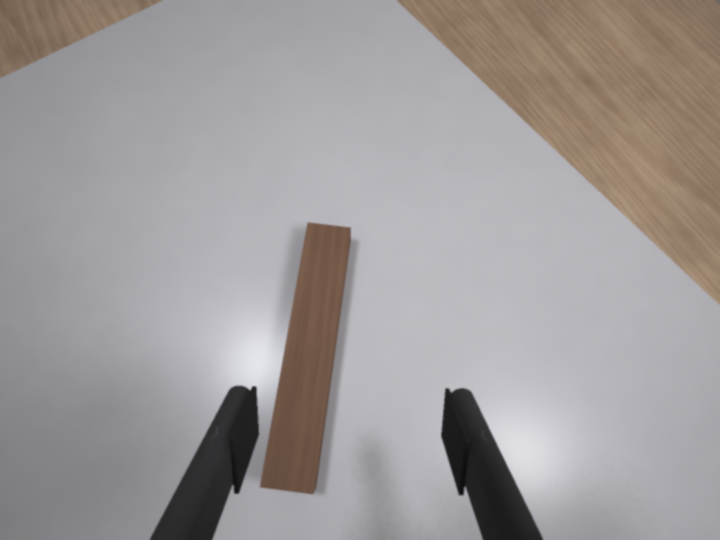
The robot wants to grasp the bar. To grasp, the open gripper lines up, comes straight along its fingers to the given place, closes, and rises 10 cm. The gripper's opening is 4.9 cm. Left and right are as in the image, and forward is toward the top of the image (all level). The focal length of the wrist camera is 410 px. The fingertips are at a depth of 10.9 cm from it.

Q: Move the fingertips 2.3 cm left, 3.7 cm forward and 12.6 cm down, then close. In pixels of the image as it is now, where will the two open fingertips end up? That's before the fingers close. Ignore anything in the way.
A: [269, 343] and [353, 344]

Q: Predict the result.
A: It's held firmly, and lifts cleanly.
